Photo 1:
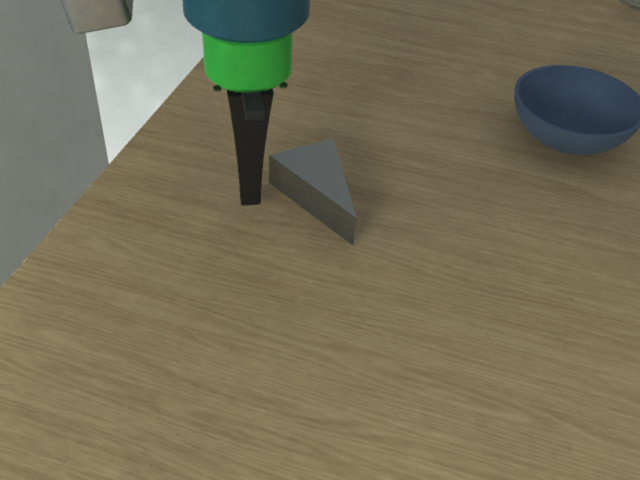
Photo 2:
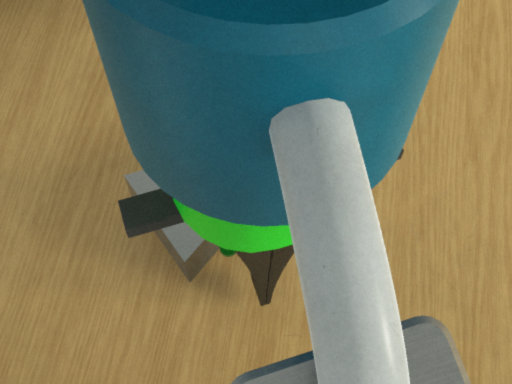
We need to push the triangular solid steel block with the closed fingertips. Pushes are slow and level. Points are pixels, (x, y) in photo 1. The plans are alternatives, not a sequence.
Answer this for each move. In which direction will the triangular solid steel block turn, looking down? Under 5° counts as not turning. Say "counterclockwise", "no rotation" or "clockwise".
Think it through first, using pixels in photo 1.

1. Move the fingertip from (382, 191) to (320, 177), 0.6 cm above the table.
Center of mass: (317, 182)
Looking along the push, its line passes 1.4 cm right of the center of mass.
Pushing on the right turns it counterclockwise.
Answer: counterclockwise

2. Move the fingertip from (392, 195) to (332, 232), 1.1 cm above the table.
Center of mass: (317, 182)
Looking along the push, its line passes 4.2 cm left of the center of mass.
Pushing on the left turns it clockwise.
Answer: clockwise

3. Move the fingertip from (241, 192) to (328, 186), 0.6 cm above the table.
Center of mass: (317, 182)
Looking along the push, its line passes 0.3 cm left of the center of mass.
The fingertip meets that side 34° from head-on, so it slides along it, and the force ends up left of the center of mass.
That turns it clockwise.
Answer: clockwise
